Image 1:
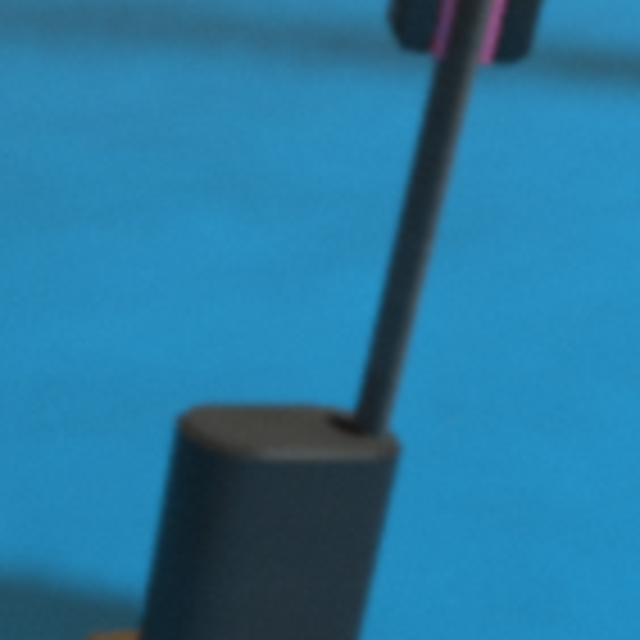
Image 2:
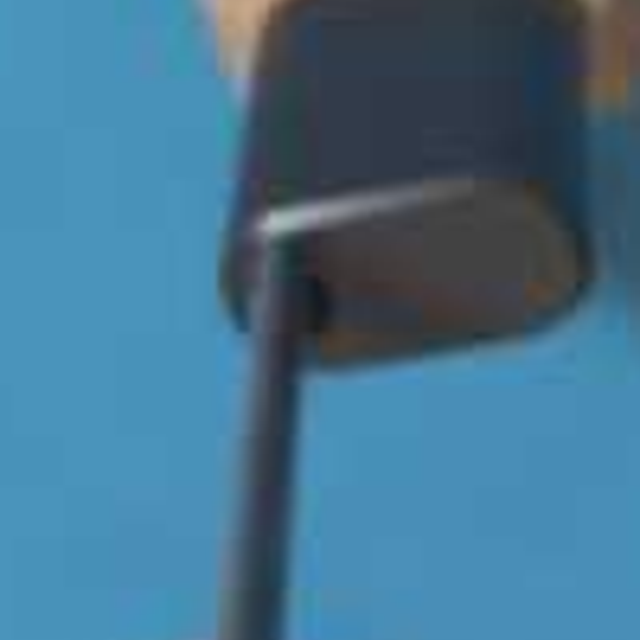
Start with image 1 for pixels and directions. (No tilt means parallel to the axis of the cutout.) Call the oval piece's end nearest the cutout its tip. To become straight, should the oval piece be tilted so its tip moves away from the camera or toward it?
It should be tilted so its tip moves toward the camera.
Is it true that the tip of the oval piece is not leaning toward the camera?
Yes
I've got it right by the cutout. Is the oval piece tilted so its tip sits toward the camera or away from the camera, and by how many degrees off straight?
Tip away from the camera, 11°
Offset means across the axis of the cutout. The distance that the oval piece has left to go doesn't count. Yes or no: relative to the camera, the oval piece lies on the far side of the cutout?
No
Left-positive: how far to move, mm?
3.4 mm
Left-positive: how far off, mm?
-3.4 mm
